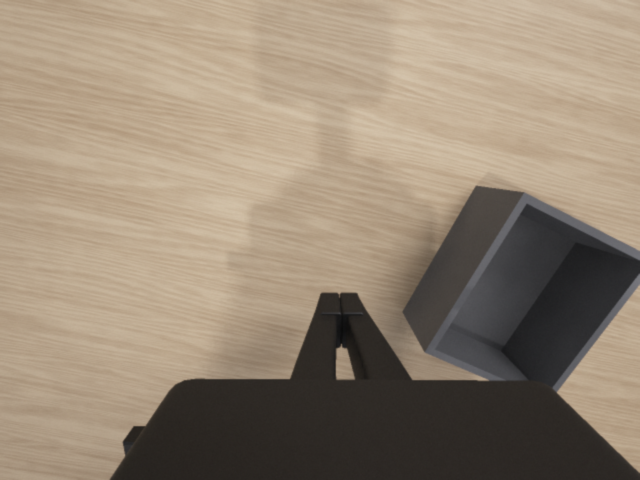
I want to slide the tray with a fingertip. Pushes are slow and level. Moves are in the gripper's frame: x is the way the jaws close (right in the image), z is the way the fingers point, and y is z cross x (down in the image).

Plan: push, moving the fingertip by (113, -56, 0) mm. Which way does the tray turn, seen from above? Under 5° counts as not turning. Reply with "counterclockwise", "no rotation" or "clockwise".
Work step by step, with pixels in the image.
The push goes from (338, 308) to (568, 205).
In the image, it goes mostly right.
The center of mass is at (504, 286). Projected to the push's height, it's at (529, 303).
The push's line passes above the center of mass.
Pushing right, above the center of mass, turns it clockwise.
Answer: clockwise

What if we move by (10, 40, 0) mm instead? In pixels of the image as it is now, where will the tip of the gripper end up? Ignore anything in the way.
(355, 372)

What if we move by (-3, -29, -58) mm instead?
(342, 307)

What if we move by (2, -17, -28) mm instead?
(346, 302)
